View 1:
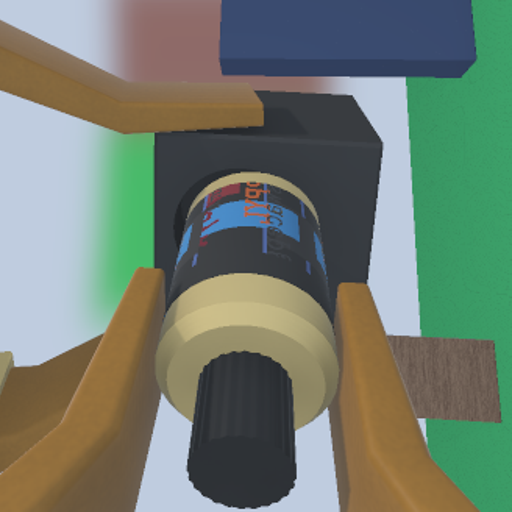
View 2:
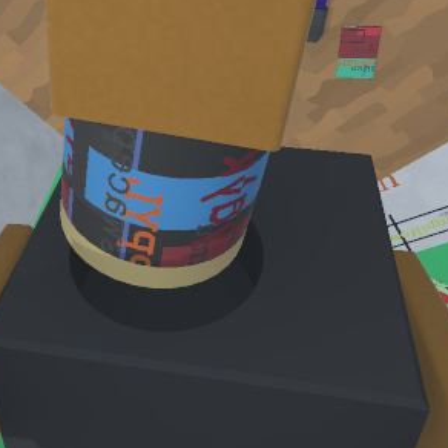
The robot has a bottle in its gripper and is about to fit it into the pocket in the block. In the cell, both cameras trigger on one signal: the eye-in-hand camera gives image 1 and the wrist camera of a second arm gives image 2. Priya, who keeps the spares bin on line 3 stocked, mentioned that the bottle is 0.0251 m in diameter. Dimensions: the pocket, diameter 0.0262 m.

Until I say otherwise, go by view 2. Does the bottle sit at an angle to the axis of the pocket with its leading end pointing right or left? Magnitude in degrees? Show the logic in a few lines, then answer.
Leading end at (152, 222)
10 mm back along its center line: (161, 166)
If it were straight, that would be at (150, 164)
The difference has a component of 11.6 px right
At about 7.74 px/mm, that's 11.6 / 7.74 = 1.5 mm
Its back end leans asin(1.5 / 10) = 9° that way, so its leading end points left
=> left, 9°

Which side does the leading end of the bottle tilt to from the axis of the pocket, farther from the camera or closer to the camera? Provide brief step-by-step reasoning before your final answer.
If it were straight, the bottle would be seen about 46° from end-on
It's seen about 45° from end-on
Its back end leans 46 - 45 = 1° closer to the camera, so its leading end points farther from the camera
=> farther

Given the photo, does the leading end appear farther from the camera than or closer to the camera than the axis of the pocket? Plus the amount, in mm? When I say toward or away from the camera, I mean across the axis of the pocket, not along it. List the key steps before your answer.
View 2: leading end at (152, 222), pocket at (166, 246)
View 1: leading end at (252, 224), pocket at (239, 230)
Let g be the gap along the axis, d the offset away from view 2's camera, and s the offset to the right in view 2
s ≈ -1.9 mm
In view 2 it looks 3.3 mm out along the axis: 0.69 g + 0.72 d + 0.01 s = 3.3
In view 1 it looks 2.4 mm across the axis (right is positive): 0.97 d + 0.24 s = 2.4
Solving: g = 1.7 mm, d = 2.9 mm
=> farther, 2.9 mm

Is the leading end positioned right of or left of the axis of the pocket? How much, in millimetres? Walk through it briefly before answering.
Leading end at (152, 222), pocket at (166, 246)
Gap along the axis ≈ 1.8 mm
Pushed straight in, it lands at (152, 231)
Its miss has a component of 14.0 px left
Scale that way ≈ 7.27 px/mm
Offset = 14.0 / 7.27 = 1.9 mm
=> left, 1.9 mm
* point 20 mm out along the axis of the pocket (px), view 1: (233, 285)
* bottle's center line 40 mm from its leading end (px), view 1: (244, 400)
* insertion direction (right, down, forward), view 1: [0.08, -0.26, 0.96]
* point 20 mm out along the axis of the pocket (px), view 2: (164, 124)
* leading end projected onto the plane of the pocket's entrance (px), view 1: (252, 220)
